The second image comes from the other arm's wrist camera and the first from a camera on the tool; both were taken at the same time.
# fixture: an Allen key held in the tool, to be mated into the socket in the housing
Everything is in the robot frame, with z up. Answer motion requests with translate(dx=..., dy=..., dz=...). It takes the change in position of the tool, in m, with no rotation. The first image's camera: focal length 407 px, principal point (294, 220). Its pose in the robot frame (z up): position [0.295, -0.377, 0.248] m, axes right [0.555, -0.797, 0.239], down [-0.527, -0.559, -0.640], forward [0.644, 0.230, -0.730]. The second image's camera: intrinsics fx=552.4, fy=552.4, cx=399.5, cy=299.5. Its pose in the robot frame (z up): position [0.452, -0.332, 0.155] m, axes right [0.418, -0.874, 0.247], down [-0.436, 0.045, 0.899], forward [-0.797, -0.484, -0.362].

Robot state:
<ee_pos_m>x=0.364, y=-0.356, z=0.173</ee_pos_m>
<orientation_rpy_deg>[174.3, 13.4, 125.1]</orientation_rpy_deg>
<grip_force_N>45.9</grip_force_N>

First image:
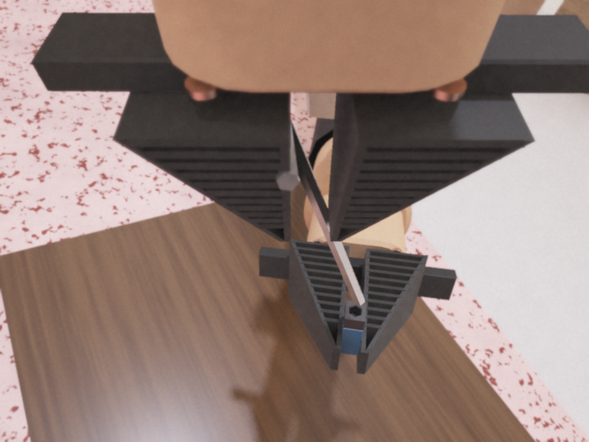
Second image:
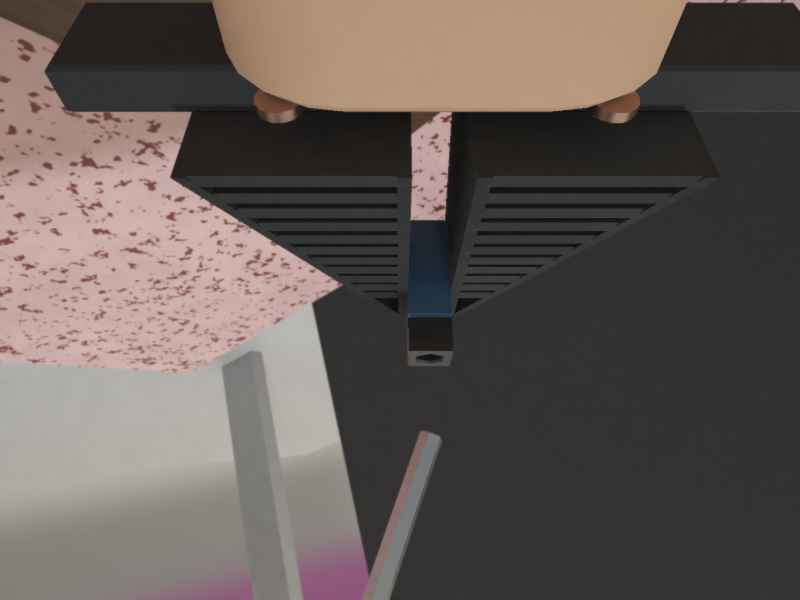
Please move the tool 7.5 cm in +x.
translate(dx=0.075, dy=0.000, dz=0.000)
